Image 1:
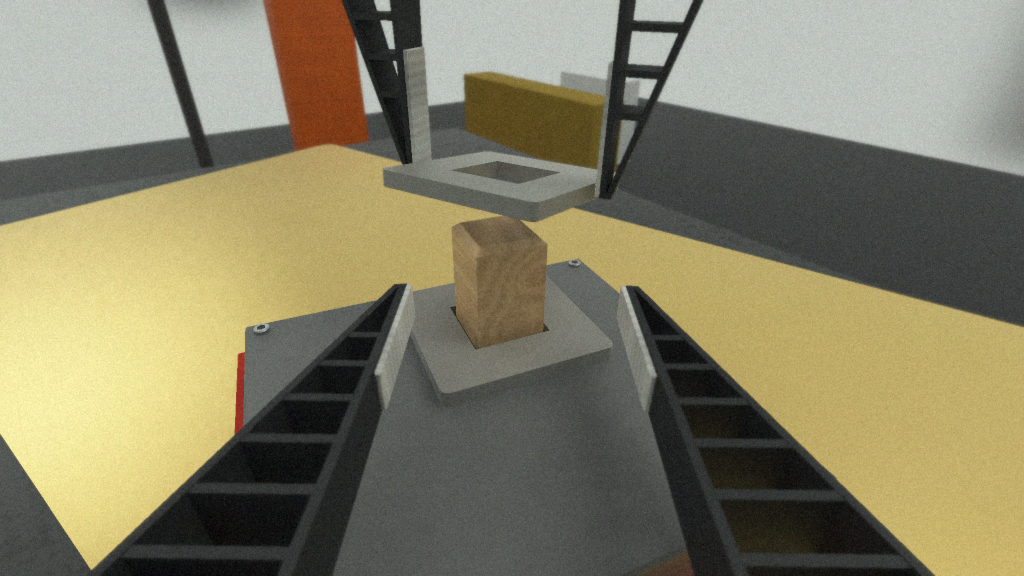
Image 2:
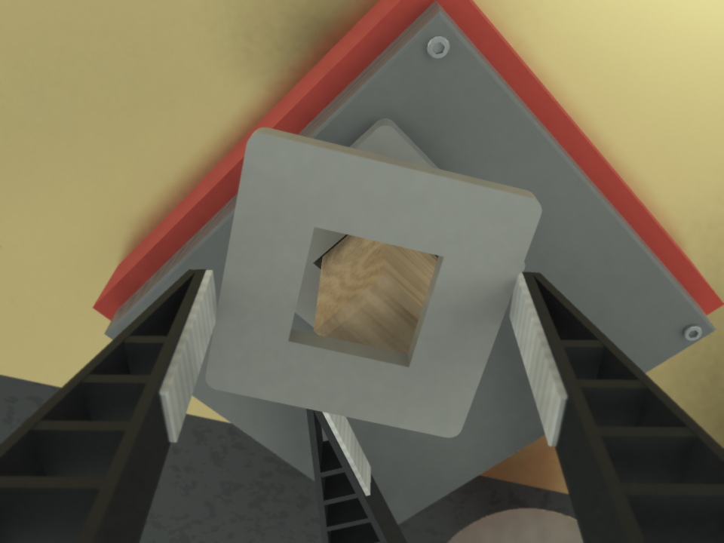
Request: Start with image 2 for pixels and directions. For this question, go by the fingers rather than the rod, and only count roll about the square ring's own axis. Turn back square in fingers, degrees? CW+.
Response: -13.3°

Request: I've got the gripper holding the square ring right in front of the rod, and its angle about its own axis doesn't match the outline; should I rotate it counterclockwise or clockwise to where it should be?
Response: Rotate it 32.3° clockwise.

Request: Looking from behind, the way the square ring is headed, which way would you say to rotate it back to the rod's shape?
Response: Clockwise.

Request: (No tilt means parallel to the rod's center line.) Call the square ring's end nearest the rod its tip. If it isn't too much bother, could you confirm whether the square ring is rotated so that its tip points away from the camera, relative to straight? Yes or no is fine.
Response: Yes

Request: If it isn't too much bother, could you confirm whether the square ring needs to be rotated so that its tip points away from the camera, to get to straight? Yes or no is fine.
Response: No

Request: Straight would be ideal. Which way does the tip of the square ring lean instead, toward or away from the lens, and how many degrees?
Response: Away from the lens, 7.7°

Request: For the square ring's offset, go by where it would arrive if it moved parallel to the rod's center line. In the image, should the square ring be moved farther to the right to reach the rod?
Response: Yes

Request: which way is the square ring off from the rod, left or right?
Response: left

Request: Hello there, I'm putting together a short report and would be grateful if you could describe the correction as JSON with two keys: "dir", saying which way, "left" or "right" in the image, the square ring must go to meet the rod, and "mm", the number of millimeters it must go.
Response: {"dir": "right", "mm": 4.0}

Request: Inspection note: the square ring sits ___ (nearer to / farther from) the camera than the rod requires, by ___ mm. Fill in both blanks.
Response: Nearer to, 17.7 mm

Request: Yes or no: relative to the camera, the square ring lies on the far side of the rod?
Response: No

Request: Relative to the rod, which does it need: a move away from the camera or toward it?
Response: away
